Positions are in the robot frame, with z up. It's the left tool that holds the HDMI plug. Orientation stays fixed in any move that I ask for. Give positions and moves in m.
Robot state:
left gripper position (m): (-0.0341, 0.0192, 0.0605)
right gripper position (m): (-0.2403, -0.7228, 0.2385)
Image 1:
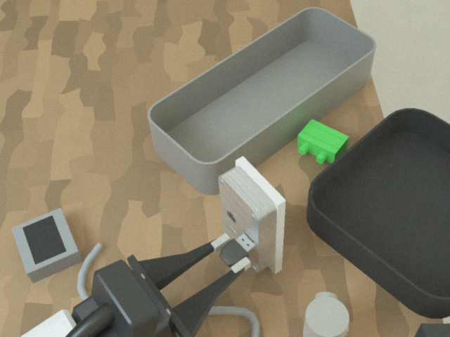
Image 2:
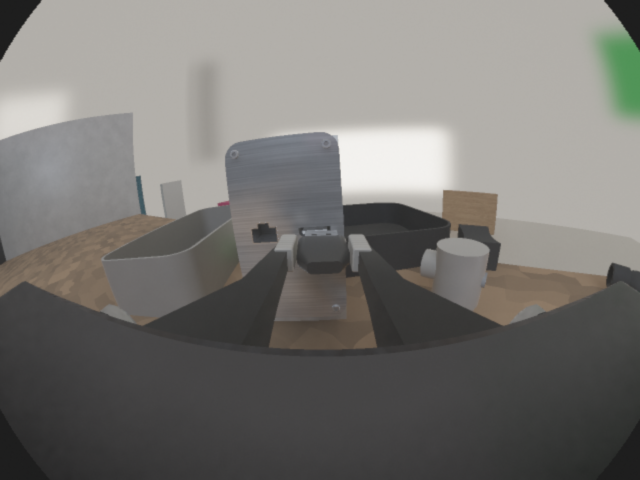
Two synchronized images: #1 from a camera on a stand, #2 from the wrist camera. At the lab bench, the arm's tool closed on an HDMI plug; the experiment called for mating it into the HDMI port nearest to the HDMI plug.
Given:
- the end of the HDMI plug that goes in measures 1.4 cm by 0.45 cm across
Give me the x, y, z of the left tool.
(-0.0341, 0.0192, 0.0605)
